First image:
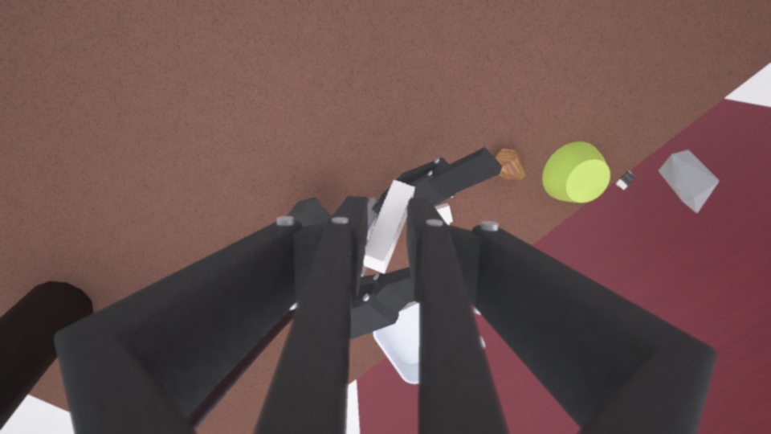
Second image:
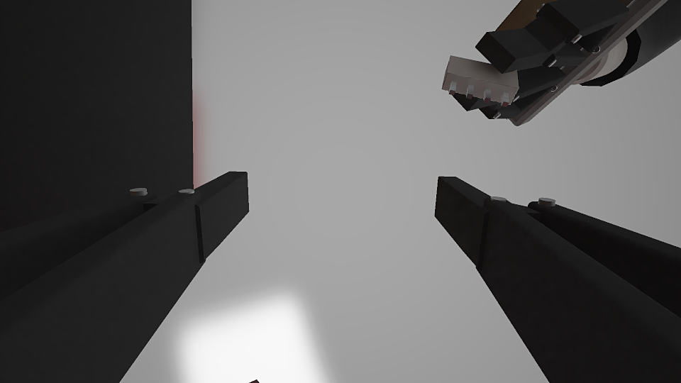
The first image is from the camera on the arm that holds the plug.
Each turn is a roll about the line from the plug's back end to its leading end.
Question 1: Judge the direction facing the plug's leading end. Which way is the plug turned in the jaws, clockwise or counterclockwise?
counterclockwise
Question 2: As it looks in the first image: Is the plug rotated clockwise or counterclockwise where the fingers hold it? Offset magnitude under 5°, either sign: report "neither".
clockwise
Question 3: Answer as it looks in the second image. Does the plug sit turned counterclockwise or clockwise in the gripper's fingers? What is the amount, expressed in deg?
20° counterclockwise
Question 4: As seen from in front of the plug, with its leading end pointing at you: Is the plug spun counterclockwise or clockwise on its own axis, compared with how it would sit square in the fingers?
counterclockwise
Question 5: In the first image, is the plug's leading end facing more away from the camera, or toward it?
away
